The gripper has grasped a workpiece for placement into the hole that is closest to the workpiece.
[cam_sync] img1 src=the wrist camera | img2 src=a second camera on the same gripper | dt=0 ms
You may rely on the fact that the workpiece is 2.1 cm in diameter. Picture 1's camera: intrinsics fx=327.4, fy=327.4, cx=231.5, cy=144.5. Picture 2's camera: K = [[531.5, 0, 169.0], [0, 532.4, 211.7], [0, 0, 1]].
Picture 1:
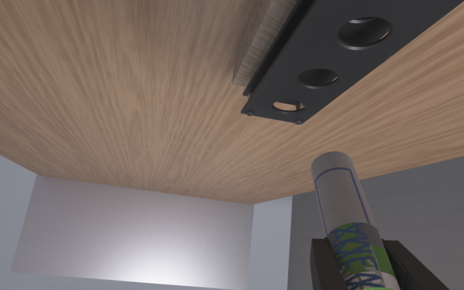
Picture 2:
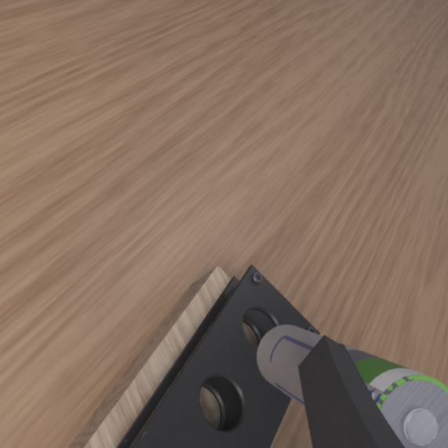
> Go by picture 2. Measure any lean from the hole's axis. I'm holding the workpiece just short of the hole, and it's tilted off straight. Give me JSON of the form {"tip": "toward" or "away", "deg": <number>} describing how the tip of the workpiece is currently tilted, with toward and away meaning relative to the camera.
{"tip": "away", "deg": 29}

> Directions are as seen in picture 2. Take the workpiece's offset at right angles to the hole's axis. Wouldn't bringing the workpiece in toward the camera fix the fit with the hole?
No

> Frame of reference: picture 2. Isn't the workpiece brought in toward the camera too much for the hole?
Yes

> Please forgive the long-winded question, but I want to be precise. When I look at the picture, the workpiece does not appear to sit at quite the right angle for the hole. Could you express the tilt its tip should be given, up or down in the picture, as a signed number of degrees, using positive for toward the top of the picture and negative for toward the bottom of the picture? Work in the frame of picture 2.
-20°

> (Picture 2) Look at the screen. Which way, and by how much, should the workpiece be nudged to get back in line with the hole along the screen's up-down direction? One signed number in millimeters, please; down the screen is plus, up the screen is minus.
+7 mm

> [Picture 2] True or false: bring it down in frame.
True

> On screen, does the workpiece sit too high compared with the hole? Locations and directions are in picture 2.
Yes
